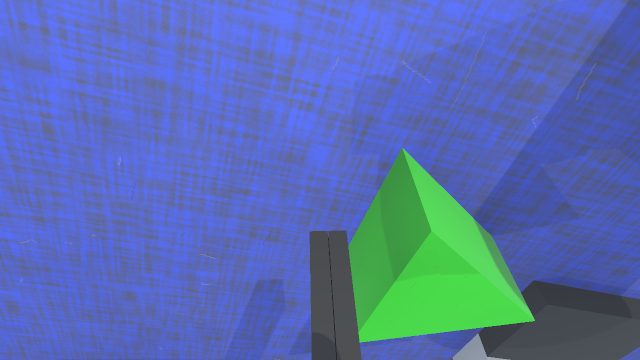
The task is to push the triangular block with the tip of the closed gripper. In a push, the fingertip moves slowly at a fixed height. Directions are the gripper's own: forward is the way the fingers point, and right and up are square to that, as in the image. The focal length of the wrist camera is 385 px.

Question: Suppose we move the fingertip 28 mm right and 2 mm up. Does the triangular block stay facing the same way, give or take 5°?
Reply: No

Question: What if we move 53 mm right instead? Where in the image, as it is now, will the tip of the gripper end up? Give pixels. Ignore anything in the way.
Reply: (518, 249)

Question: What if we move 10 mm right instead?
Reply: (362, 254)

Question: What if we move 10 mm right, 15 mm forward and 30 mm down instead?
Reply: (352, 275)
